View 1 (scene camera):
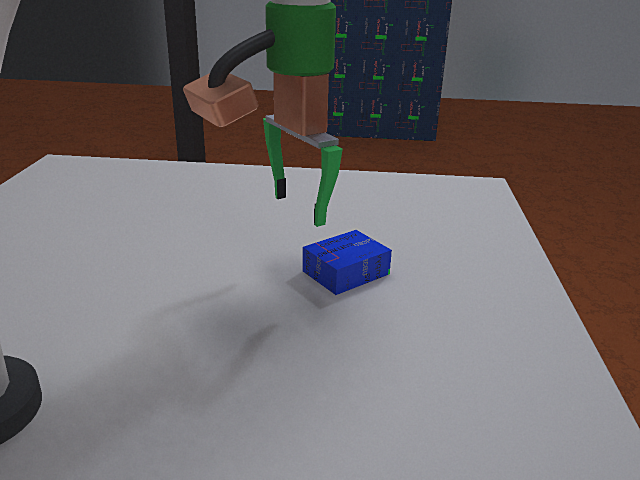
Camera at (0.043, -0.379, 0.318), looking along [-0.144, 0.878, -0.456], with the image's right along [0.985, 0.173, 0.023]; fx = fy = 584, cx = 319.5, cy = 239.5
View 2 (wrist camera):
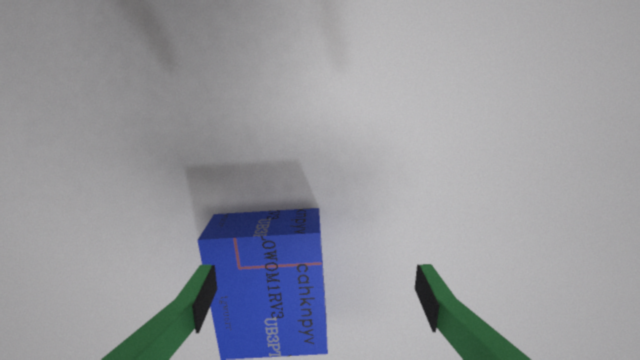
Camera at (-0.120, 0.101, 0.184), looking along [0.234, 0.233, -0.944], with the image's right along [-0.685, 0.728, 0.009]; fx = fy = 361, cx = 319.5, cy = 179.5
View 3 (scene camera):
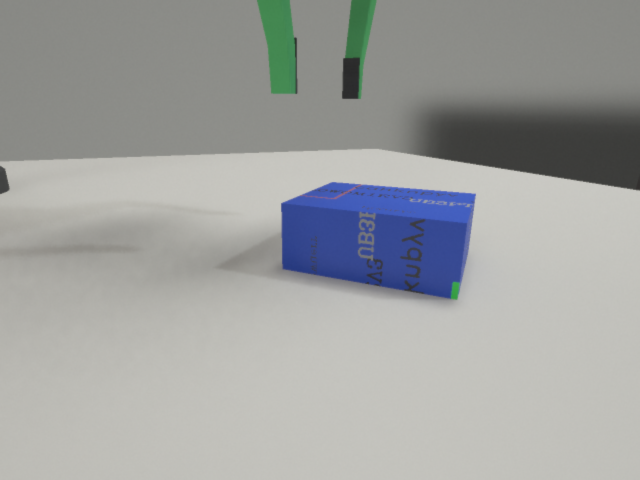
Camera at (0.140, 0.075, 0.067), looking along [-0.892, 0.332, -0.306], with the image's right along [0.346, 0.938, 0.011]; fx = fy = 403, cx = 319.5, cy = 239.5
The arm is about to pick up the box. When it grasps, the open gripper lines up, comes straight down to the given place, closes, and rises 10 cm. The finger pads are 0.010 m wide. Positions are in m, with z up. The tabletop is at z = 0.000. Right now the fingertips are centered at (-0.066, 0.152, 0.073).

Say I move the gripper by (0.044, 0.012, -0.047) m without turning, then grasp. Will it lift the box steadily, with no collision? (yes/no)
yes

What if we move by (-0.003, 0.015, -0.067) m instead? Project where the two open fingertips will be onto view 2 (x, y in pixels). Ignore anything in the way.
(274, 218) and (406, 218)

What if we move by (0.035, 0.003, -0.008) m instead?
(173, 324) and (349, 323)

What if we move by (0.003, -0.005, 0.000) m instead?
(199, 273) and (399, 272)

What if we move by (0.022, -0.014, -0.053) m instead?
(194, 227) and (336, 227)
